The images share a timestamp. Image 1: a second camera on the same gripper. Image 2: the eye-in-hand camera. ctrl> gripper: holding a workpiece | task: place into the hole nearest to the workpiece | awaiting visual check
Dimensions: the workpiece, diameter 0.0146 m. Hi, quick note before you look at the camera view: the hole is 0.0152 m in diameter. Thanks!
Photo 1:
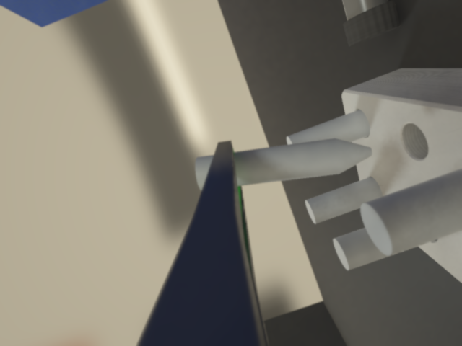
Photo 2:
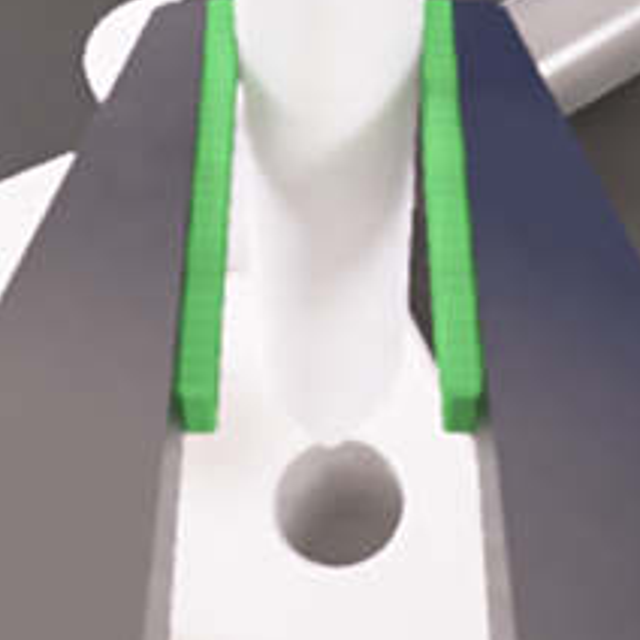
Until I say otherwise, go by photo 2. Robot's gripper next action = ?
Tilt the workpiece's tail end 10° to the left and 10° nearer to the camera, pivoting on its tip. Move the workpiece 1.4 mm to the left and 1.9 mm nearer to the camera. Then guide it straight in.
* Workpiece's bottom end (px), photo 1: (370, 151)
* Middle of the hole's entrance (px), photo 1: (413, 141)
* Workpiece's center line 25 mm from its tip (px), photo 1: (306, 159)
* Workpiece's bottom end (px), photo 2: (329, 431)
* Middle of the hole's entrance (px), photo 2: (339, 499)
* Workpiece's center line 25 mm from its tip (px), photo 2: (329, 288)
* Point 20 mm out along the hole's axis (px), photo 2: (318, 440)
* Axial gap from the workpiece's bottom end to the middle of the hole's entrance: 16.3 mm
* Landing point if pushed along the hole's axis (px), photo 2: (345, 480)
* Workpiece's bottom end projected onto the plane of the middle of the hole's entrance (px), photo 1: (409, 137)
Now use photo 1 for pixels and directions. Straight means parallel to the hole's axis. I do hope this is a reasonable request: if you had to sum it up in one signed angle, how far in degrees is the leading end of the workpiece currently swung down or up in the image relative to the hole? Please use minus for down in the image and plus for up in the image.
-13°
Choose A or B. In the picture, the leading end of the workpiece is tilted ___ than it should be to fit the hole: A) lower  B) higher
A
